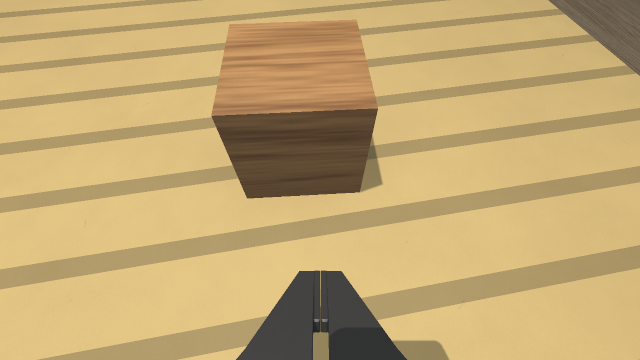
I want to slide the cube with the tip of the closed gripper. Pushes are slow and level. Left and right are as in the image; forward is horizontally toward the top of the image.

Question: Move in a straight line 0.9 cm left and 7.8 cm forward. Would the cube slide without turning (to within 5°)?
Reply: Yes.

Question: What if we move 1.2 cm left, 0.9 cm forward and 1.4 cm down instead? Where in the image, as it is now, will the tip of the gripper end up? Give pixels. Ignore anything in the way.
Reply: [290, 263]

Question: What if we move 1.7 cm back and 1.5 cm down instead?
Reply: [320, 334]

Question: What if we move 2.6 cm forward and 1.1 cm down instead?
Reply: [320, 219]

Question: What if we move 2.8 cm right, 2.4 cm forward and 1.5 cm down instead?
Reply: [383, 227]

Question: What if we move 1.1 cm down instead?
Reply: [320, 283]

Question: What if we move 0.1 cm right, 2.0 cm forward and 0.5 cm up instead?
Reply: [322, 216]
